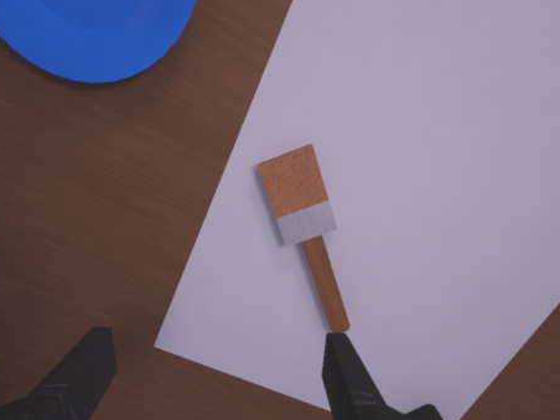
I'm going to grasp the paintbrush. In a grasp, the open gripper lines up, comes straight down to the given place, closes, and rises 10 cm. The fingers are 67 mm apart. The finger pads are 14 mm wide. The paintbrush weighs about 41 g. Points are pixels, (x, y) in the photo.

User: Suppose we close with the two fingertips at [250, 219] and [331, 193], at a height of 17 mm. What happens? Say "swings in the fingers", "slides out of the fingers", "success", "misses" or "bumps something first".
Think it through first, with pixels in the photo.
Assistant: Way in: clear.
Between the pads: nothing. They close 4 mm short of it.
Answer: misses
